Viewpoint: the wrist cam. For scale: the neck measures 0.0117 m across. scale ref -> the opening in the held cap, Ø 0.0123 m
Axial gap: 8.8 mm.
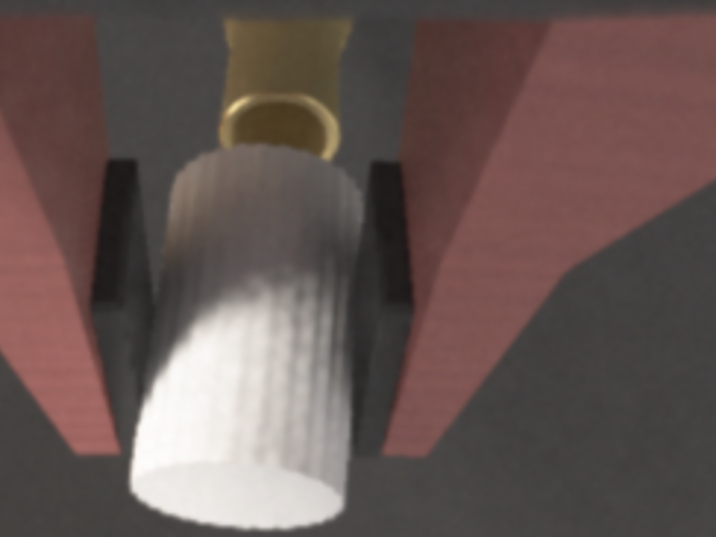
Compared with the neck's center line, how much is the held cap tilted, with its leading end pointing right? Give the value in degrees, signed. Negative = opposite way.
2
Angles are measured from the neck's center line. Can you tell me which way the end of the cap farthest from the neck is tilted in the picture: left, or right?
Left
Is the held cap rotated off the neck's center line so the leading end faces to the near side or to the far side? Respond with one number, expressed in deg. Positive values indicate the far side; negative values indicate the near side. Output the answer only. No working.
-14
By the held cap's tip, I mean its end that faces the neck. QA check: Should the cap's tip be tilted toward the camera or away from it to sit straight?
The tip should be tilted 14° away from the camera.
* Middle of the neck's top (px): (279, 138)
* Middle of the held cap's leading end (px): (267, 199)
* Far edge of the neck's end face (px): (275, 181)
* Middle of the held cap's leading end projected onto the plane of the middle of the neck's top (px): (272, 141)
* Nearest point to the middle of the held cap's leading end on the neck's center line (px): (275, 196)
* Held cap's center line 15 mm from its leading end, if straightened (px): (259, 318)
